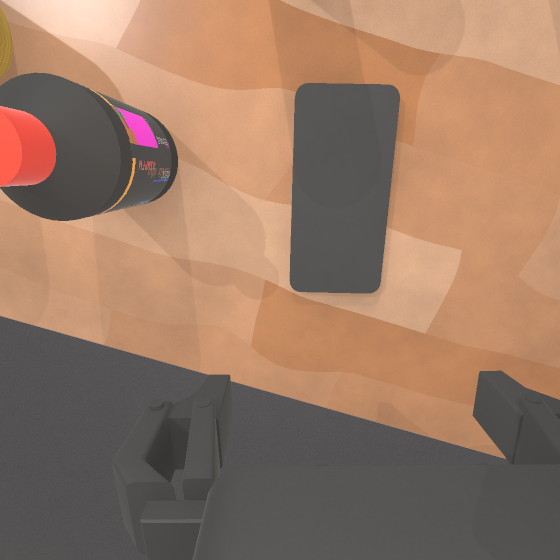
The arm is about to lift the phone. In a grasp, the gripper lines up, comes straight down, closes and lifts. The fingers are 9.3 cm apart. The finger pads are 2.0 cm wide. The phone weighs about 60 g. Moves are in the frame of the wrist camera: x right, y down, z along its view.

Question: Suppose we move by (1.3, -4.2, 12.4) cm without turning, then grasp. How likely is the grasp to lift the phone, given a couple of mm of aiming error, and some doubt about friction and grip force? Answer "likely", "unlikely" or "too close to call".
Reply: too close to call

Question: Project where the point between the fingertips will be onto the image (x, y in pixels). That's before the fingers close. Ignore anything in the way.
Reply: (335, 283)

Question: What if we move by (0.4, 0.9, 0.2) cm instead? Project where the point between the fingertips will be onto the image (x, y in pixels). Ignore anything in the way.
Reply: (361, 418)

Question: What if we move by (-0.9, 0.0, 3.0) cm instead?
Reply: (321, 375)
